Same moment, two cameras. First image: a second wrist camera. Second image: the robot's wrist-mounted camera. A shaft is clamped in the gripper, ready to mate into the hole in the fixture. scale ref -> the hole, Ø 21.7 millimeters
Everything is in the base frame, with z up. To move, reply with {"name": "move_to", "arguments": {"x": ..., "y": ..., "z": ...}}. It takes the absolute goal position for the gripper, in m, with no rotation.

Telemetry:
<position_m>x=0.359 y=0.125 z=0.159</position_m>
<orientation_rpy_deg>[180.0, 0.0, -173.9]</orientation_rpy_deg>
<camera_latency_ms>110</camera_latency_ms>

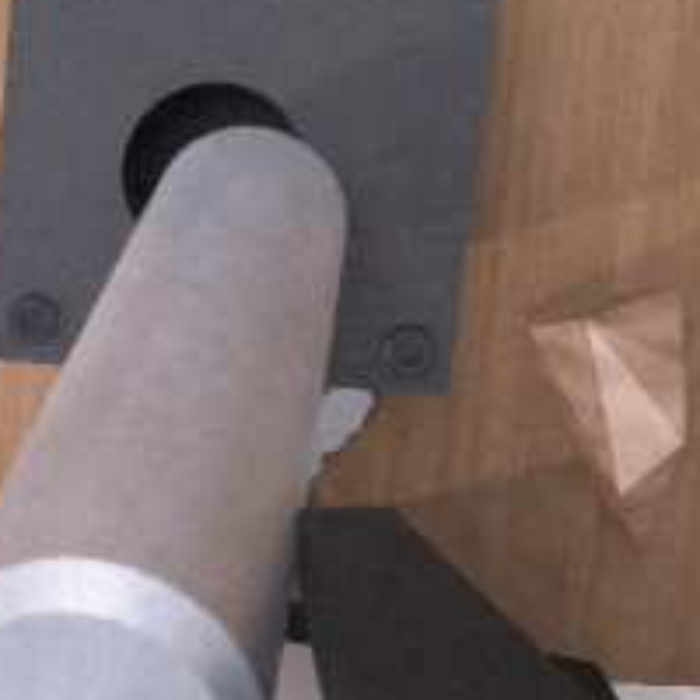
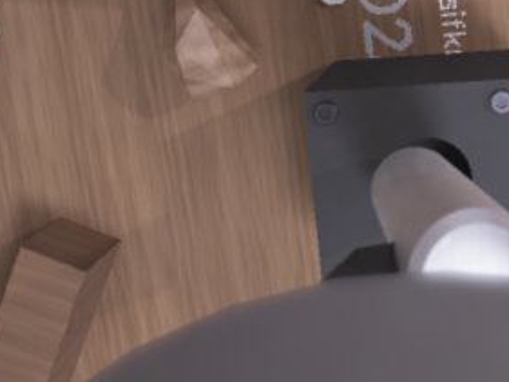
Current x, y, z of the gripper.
x=0.359 y=0.125 z=0.159

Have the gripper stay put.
{"name": "move_to", "arguments": {"x": 0.359, "y": 0.125, "z": 0.159}}
